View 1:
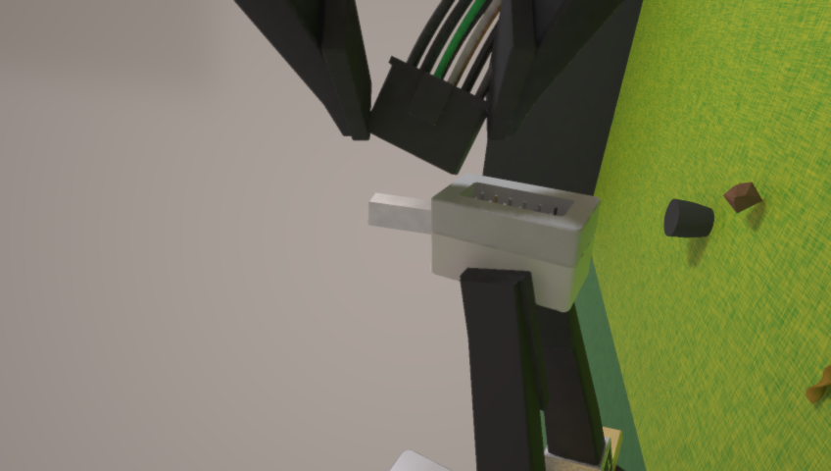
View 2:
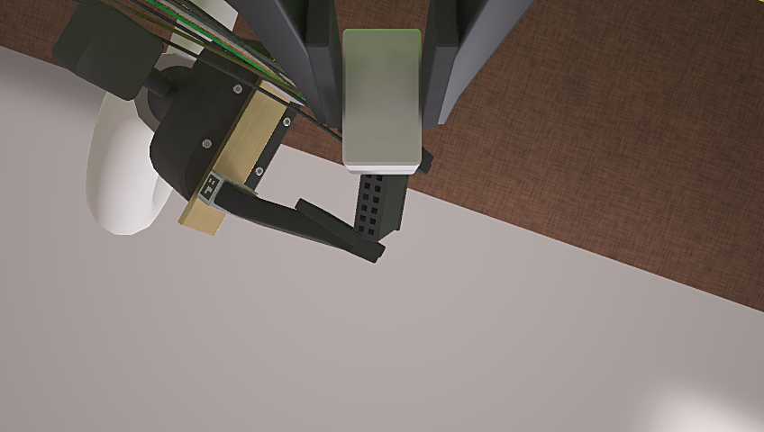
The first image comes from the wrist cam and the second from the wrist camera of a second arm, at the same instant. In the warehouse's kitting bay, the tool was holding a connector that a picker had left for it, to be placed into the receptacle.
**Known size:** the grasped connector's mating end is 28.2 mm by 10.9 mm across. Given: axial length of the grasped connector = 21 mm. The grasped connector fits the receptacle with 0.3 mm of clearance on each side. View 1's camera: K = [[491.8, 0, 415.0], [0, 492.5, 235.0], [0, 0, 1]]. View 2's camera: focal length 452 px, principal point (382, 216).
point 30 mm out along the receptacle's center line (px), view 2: (381, 133)
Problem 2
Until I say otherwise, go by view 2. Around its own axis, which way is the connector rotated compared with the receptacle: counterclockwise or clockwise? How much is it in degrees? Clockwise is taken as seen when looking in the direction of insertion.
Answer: counterclockwise, 13°
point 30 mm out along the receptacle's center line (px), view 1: (526, 82)
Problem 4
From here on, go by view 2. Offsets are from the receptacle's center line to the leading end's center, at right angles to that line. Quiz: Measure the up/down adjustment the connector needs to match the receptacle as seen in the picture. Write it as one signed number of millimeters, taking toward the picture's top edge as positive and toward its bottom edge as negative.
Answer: +30 mm
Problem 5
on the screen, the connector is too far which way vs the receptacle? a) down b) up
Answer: a
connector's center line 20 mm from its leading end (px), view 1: (442, 86)
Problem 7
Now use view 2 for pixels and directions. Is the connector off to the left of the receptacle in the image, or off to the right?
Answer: It's off to the left.
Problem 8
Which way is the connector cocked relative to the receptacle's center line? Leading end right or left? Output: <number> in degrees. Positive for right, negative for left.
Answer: -25
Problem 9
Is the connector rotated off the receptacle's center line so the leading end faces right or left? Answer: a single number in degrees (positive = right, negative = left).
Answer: -25
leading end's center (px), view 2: (370, 203)
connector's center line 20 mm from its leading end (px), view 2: (392, 192)
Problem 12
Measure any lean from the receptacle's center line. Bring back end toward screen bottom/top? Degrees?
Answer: Toward screen bottom, 16°
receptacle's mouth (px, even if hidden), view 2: (381, 115)
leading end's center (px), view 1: (410, 152)
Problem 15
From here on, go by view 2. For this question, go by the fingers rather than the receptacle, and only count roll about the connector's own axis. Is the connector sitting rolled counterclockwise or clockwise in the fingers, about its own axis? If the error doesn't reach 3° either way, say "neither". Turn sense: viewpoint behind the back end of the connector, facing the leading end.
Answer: clockwise
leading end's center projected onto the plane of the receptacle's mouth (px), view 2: (369, 202)
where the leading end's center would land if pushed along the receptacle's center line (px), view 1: (411, 183)
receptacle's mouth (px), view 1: (515, 197)
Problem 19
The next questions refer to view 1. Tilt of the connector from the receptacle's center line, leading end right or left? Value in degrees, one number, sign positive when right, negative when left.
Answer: -25
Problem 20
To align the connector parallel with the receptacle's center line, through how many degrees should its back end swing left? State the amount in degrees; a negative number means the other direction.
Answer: 25
